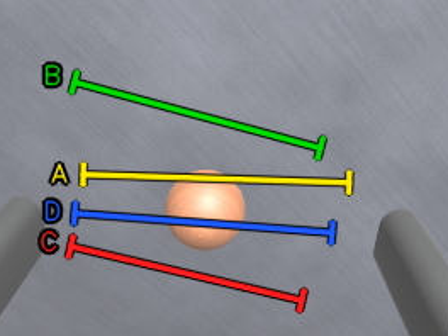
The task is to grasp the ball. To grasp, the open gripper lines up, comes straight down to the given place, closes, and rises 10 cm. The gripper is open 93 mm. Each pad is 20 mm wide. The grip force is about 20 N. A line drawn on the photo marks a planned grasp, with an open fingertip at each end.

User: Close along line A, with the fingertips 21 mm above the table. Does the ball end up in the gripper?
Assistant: No.
